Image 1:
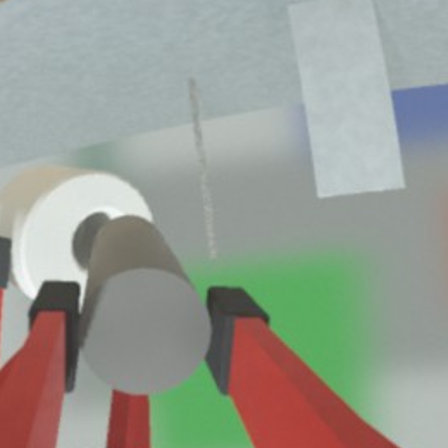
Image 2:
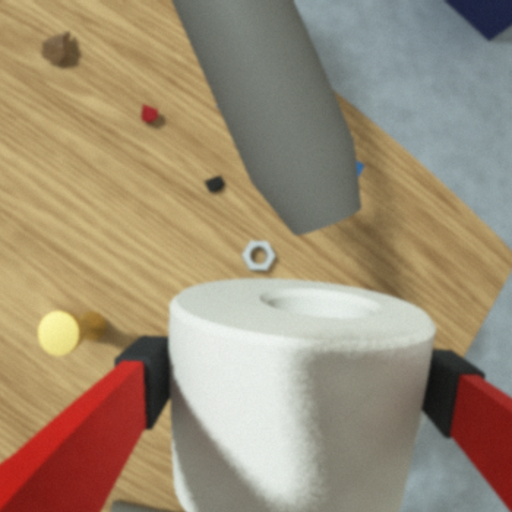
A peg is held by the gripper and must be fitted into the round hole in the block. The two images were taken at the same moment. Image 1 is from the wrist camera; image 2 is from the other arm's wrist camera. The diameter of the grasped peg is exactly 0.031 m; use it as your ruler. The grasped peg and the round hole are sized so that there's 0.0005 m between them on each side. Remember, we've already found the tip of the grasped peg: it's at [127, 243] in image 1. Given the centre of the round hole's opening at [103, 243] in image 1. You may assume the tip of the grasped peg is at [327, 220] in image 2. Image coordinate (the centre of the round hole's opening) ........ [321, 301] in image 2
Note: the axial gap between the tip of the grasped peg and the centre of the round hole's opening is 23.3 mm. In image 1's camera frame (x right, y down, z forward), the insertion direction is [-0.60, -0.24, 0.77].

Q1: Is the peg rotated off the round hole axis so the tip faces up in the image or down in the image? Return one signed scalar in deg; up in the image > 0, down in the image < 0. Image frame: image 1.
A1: 8

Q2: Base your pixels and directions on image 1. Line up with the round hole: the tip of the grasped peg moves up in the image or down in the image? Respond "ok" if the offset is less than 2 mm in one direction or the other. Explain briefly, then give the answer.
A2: Tip at [127, 243], round hole at [103, 243]
Gap along the axis ≈ 23.3 mm
Pushed straight in, it lands at [103, 235]
Its miss has a component of 7.0 px up in the image
Scale that way ≈ 2.02 px/mm
Offset = 7.0 / 2.02 = 3.5 mm
=> down

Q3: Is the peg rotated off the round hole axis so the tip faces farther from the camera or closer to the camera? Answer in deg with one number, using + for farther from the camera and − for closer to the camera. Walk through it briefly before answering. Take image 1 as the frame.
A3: Tip at [127, 243]
50 mm back along its center line: [131, 264]
If it were straight, that would be at [192, 265]
The difference has a component of 48.6 px closer to the camera
At about 2.12 px/mm, that's 48.6 / 2.12 = 22.9 mm
Its back end leans asin(22.9 / 50) = 27° that way, so its tip points farther from the camera
=> 27
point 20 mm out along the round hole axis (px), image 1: [123, 250]
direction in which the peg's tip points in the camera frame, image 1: [-0.14, -0.24, 0.96]
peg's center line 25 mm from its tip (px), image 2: [293, 140]
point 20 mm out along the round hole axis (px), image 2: [328, 232]
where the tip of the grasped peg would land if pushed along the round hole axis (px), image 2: [319, 298]

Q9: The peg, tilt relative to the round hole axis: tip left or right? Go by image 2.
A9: right

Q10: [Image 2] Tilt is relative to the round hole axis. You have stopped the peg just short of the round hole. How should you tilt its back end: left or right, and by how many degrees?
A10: Right, 28°
